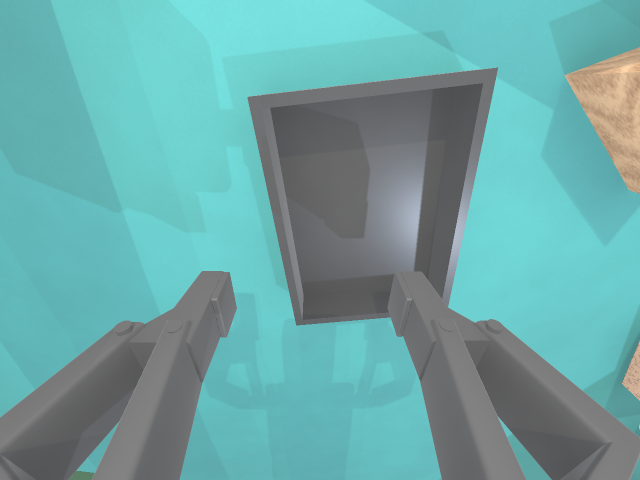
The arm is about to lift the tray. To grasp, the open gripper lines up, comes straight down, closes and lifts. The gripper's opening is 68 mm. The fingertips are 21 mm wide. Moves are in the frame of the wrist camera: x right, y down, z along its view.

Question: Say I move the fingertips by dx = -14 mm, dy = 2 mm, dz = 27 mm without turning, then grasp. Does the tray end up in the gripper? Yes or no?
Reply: Yes
